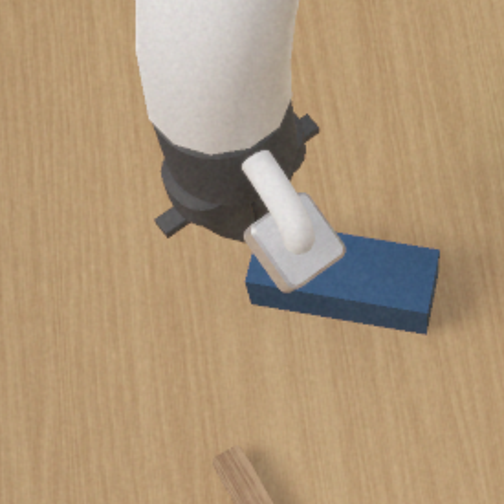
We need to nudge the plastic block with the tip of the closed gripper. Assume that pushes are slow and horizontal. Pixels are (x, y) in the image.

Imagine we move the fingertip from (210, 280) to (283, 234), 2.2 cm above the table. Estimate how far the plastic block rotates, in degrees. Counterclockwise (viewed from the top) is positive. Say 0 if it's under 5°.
-24
